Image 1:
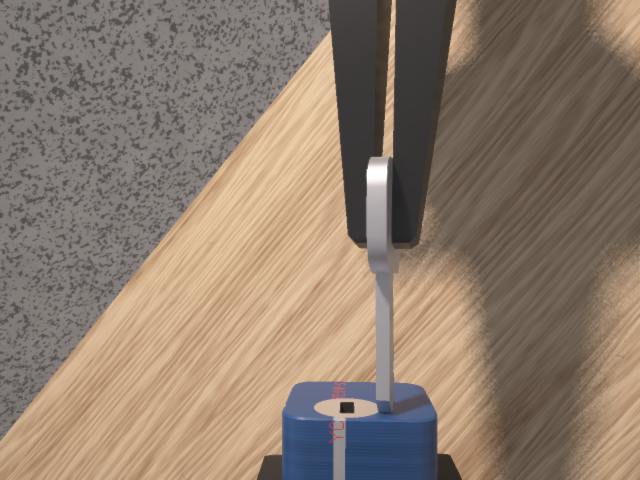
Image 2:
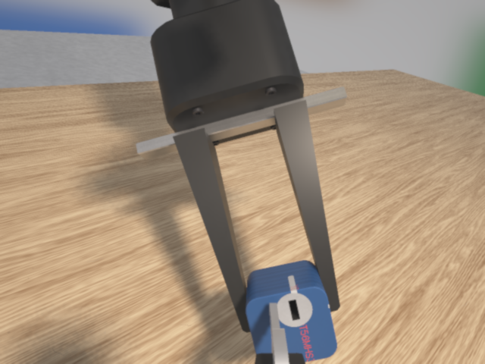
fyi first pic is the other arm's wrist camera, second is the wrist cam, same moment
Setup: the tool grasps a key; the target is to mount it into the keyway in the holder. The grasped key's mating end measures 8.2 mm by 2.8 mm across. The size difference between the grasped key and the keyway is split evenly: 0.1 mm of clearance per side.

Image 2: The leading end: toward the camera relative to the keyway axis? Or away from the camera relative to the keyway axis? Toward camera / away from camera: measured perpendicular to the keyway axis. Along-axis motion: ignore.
Toward

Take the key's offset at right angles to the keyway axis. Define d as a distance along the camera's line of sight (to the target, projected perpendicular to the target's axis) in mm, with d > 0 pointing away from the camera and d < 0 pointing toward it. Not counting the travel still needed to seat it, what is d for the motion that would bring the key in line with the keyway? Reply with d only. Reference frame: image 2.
1.7

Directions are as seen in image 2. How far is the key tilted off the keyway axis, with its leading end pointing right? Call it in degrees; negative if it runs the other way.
0

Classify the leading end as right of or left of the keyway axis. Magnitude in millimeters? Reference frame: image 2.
Left, 8.2 mm

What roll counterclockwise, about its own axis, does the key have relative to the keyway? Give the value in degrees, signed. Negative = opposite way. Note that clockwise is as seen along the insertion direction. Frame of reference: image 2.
-12

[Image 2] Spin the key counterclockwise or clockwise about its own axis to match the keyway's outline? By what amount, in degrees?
Counterclockwise, 12 deg

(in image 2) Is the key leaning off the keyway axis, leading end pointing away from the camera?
No

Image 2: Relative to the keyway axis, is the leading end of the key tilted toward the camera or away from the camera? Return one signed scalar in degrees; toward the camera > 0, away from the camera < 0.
2

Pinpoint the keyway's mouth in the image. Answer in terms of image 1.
(347, 407)

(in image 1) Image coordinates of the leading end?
(385, 410)

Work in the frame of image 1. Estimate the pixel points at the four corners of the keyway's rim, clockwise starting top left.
(340, 401), (354, 402), (354, 413), (339, 413)

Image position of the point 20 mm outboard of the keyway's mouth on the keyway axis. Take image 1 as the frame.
(347, 314)

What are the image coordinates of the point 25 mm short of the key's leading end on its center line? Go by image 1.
(385, 290)

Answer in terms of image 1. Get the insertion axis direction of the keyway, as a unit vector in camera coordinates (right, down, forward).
[0.00, 1.00, 0.00]

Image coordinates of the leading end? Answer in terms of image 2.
(272, 308)

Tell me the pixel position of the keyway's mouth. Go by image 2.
(294, 310)

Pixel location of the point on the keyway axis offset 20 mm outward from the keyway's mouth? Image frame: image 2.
(299, 336)

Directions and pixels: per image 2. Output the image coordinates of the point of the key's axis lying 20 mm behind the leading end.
(275, 337)

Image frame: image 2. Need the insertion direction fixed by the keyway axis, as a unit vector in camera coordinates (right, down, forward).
[0.03, -0.17, 0.99]

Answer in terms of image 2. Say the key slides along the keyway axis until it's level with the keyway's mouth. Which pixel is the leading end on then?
(272, 308)

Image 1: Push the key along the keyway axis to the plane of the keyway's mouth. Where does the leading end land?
(385, 411)

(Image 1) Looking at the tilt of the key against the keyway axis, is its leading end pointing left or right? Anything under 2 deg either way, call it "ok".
ok
